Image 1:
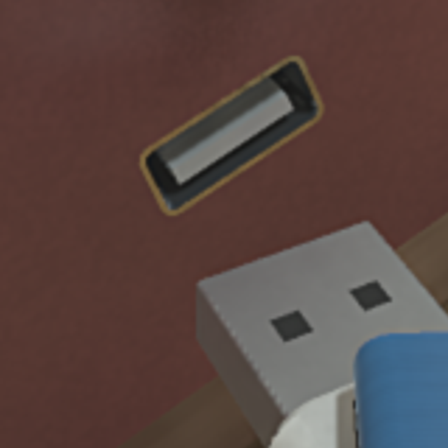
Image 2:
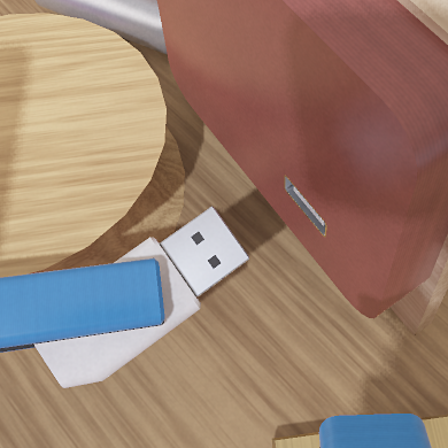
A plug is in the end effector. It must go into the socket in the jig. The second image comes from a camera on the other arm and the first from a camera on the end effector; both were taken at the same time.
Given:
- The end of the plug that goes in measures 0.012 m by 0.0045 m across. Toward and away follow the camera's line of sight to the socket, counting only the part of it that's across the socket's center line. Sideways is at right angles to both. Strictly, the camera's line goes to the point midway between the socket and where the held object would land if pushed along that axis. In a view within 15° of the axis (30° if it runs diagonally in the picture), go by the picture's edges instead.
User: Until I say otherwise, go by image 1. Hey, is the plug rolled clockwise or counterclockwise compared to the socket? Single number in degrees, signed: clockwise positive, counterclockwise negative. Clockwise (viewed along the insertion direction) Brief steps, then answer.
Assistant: Across its tip, its midline runs from [194, 309] to [366, 246]
Matched to the socket, that would run from [199, 334] to [362, 221]
So it's rolled about 21° clockwise
Final answer: 21

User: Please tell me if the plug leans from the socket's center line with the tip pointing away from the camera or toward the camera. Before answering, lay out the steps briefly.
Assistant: Tip at [282, 276]
10 mm back along its center line: [368, 393]
If it were straight, that would be at [360, 375]
The difference has a component of 20.8 px away from the camera
At about 13.38 px/mm, that's 20.8 / 13.38 = 1.6 mm
Its rear end leans asin(1.6 / 10) = 9° that way, so its tip points toward the camera
Final answer: toward

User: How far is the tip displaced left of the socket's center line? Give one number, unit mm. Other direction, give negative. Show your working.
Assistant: Tip at [282, 276], socket at [233, 134]
Gap along the axis ≈ 14.7 mm
Pushed straight in, it lands at [191, 161]
Its miss has a component of 49.5 px left
Scale that way ≈ 14.66 px/mm
Offset = 49.5 / 14.66 = 3.4 mm
Final answer: 3.4
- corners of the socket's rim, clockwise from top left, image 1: [141, 157], [295, 57], [321, 113], [170, 213]
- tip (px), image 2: [231, 232]
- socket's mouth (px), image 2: [304, 205]
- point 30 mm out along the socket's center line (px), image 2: [170, 291]
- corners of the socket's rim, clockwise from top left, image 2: [285, 175], [325, 223], [324, 236], [285, 189]
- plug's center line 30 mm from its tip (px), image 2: [94, 331]
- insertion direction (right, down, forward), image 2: [0.82, -0.48, 0.33]
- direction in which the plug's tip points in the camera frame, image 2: [0.80, -0.56, 0.19]
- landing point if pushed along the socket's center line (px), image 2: [294, 193]
